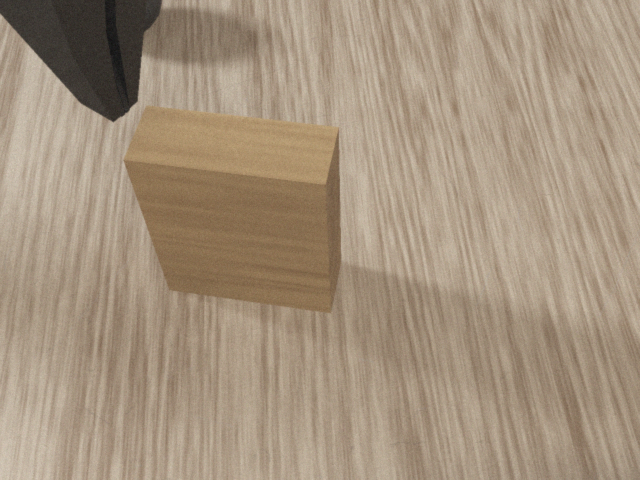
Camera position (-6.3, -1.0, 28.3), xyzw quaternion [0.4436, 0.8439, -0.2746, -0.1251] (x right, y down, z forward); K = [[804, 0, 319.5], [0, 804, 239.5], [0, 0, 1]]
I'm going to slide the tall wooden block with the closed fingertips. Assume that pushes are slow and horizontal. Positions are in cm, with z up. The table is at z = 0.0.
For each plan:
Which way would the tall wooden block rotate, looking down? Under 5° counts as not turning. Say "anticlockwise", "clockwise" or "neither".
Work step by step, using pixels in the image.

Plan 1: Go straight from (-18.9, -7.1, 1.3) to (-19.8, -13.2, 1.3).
Center of mass: (245, 216)
Path: (403, 351) to (287, 258)
Looking along the push, its line passes 0.9 cm right of the center of mass.
Pushing on the right turns it counterclockwise.
Answer: anticlockwise
